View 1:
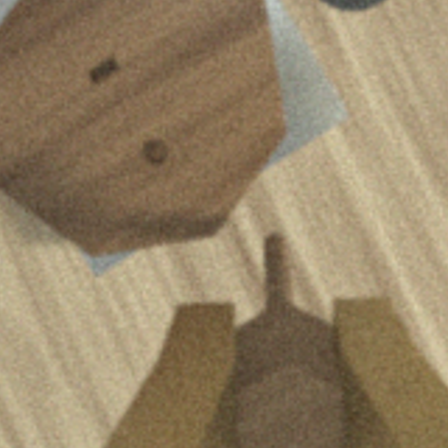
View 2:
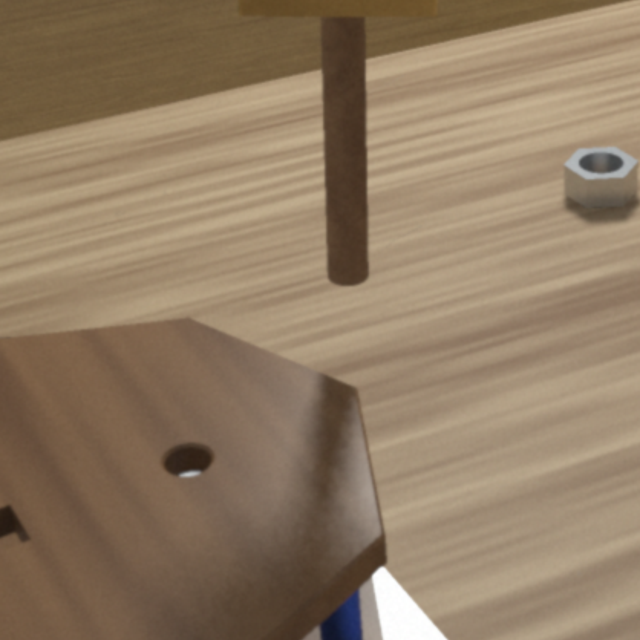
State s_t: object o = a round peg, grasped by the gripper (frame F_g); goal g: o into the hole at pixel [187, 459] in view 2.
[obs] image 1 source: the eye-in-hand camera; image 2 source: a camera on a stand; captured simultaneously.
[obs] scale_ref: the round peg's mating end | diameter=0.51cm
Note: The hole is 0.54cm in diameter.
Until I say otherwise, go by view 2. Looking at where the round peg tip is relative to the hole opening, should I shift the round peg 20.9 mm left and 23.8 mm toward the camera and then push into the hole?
No. Swing the round peg's rear end 2.5° left, pivoting on its leading end. Then make that move, and push it straight in.
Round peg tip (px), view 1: [274, 244]
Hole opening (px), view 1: [153, 152]
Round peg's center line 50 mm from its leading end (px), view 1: [287, 390]
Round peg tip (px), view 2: [348, 275]
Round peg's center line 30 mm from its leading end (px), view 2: [343, 54]
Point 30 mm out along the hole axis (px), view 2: [157, 230]
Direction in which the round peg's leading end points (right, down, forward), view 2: [0.00, 0.88, 0.48]
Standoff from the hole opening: 7.5 mm
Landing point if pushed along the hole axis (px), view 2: [351, 325]
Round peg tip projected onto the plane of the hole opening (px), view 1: [273, 230]
